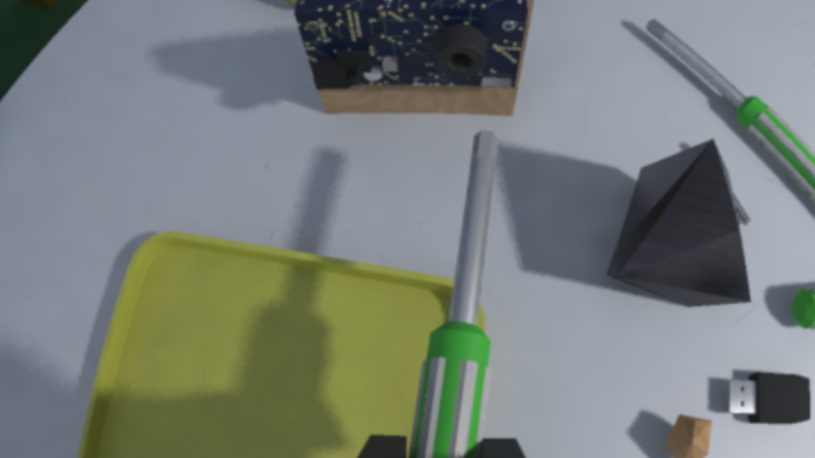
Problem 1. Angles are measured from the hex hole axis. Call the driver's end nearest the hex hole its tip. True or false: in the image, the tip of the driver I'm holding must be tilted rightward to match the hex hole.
False

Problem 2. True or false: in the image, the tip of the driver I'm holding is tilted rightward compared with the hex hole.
True

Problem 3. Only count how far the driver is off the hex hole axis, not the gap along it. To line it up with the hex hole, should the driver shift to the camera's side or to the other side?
the camera's side

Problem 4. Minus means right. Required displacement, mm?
8 mm

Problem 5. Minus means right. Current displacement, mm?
-8 mm

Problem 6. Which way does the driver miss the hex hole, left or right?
right
